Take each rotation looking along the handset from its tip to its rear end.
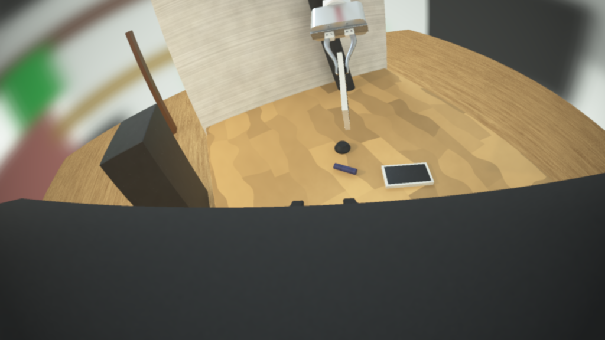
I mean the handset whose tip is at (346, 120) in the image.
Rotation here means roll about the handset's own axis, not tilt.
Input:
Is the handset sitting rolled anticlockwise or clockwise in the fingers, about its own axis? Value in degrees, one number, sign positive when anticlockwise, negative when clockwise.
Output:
-5
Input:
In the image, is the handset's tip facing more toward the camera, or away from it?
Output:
toward
